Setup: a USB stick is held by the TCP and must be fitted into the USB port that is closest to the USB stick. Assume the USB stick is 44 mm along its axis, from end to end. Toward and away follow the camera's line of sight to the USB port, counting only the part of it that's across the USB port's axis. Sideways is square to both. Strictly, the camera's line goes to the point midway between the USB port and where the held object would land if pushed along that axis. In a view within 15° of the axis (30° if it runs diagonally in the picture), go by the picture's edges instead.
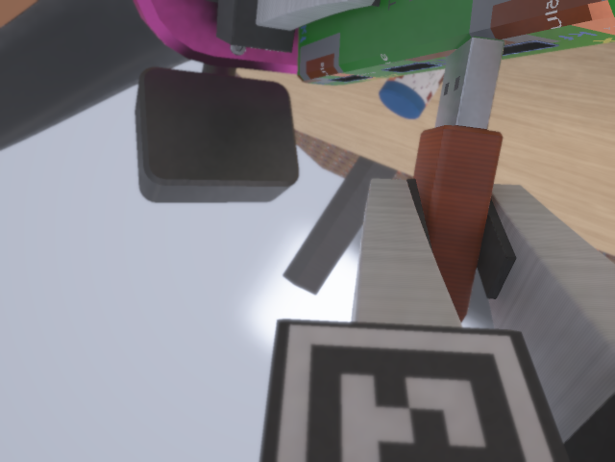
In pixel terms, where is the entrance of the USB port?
(508, 49)

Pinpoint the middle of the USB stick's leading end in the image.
(473, 48)

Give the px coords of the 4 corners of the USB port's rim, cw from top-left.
(466, 53), (533, 41), (557, 45), (488, 57)

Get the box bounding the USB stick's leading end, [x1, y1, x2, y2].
[446, 35, 506, 59]

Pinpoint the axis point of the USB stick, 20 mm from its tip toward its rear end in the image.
(448, 183)

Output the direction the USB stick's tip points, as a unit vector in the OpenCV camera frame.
[0.13, -0.98, -0.17]

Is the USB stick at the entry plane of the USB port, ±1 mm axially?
yes

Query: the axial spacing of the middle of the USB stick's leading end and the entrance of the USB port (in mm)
0.7

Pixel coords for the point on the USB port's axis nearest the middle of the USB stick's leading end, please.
(508, 54)

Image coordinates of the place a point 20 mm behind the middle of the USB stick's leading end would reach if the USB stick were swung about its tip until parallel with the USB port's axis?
(458, 184)

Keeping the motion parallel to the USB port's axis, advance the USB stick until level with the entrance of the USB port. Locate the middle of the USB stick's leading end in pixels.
(474, 43)

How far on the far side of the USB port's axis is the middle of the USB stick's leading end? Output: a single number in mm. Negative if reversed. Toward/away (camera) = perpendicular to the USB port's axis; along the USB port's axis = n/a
-5.5

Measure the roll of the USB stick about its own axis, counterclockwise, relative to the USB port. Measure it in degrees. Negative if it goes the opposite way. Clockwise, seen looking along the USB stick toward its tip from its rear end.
27.4

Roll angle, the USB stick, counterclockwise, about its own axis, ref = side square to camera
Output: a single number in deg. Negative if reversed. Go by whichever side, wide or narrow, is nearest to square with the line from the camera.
-16.6

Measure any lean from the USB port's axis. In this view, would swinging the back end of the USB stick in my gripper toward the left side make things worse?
Yes

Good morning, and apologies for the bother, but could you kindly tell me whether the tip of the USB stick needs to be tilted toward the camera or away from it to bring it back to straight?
Toward

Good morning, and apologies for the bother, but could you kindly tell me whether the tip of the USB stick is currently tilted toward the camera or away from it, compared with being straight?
Away

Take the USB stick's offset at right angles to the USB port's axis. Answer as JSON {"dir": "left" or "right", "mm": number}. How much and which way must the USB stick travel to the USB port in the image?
{"dir": "right", "mm": 4.9}

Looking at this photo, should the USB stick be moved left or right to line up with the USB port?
It should be moved right.

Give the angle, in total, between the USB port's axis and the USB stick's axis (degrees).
5.7
